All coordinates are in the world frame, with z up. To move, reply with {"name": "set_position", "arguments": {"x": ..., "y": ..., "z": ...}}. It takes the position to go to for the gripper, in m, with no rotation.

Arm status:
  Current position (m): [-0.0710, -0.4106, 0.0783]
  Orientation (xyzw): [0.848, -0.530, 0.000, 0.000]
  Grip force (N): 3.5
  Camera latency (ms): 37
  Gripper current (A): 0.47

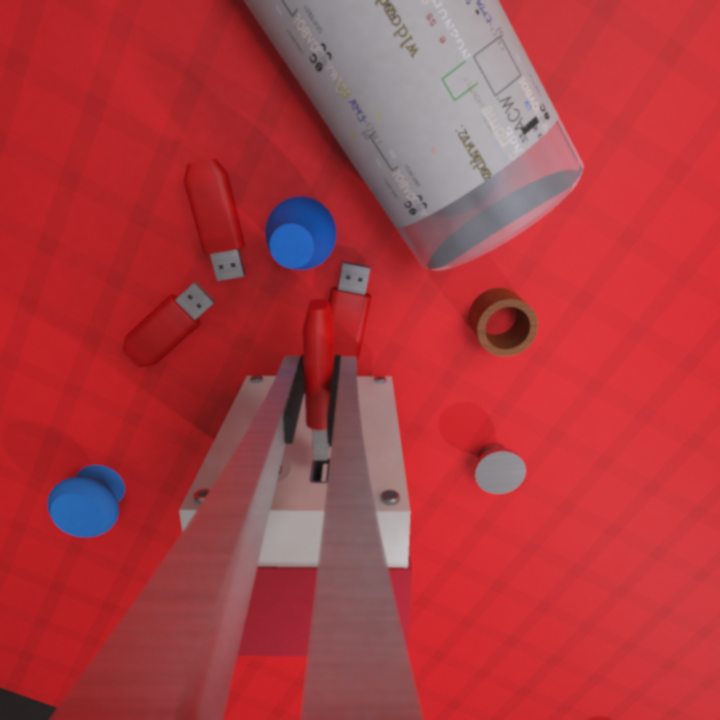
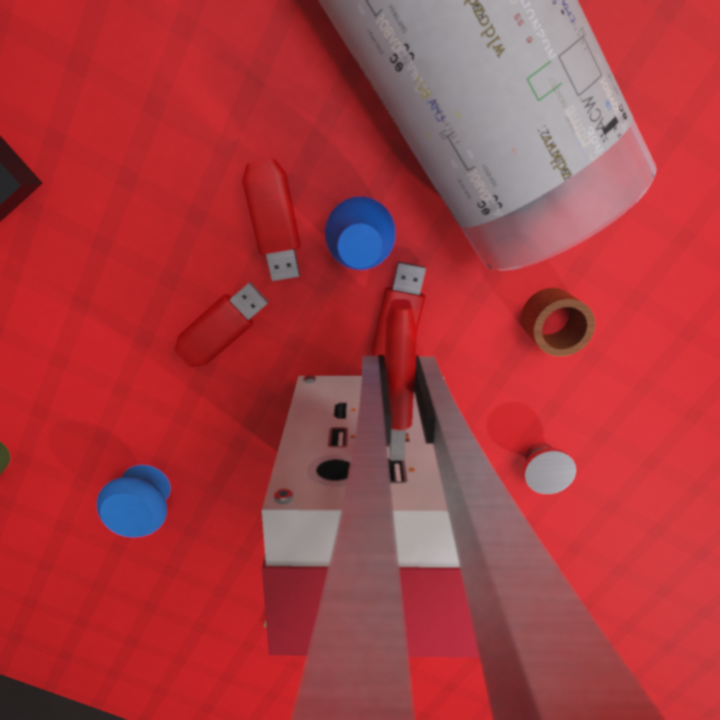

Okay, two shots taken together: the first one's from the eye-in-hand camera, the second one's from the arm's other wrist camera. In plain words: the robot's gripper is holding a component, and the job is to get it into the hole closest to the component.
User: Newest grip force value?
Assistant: 3.5 N
